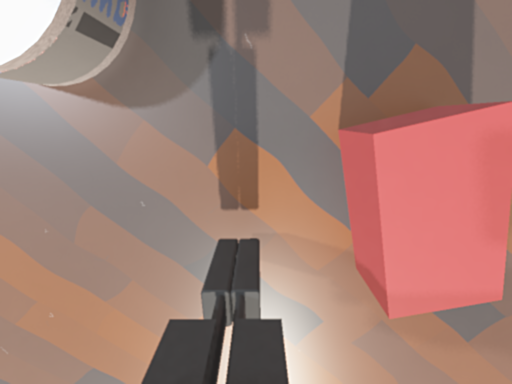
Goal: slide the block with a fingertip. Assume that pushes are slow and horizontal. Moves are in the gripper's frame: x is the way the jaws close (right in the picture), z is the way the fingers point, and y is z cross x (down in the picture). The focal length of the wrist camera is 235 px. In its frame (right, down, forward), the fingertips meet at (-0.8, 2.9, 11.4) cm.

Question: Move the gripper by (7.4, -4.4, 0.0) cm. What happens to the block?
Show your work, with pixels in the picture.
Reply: The push goes from (239, 252) to (409, 159).
In the picture, it goes mostly right.
The center of mass is at (414, 208). Projected to the push's height, it's at (410, 206).
The push's line passes above the center of mass.
Pushing right, above the center of mass, turns it clockwise.
Answer: It slides, and turns clockwise by about 40° (seen from above).

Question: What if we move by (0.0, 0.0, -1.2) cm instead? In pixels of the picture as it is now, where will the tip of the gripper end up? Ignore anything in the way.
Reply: (237, 267)

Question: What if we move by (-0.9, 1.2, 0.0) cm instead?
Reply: (222, 273)
